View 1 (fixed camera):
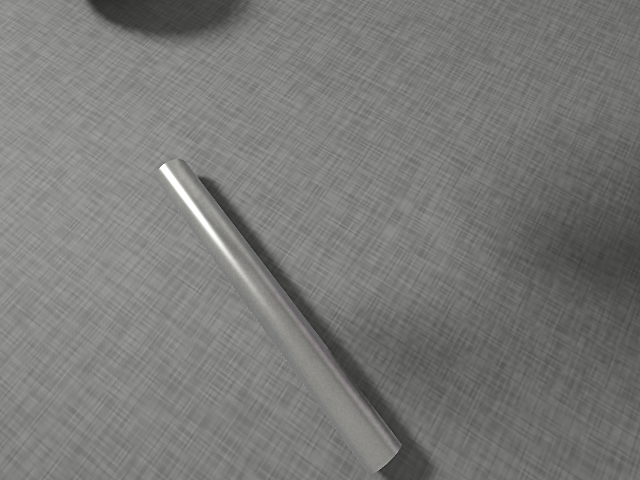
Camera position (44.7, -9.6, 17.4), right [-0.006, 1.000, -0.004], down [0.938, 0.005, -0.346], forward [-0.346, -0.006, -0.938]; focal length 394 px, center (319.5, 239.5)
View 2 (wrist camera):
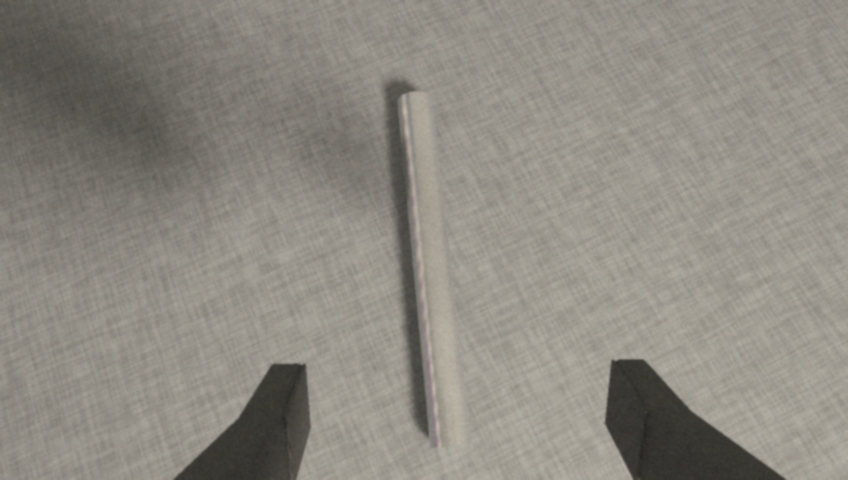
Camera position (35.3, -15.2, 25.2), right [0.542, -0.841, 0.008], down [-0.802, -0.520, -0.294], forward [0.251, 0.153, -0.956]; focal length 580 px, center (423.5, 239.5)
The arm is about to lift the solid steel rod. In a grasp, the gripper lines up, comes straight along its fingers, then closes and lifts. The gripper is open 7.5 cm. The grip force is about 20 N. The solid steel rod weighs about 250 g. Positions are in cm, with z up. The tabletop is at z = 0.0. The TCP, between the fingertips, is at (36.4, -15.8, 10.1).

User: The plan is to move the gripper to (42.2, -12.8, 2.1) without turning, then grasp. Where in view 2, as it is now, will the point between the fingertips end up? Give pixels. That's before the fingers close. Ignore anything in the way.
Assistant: (459, 240)

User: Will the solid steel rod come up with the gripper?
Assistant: No.
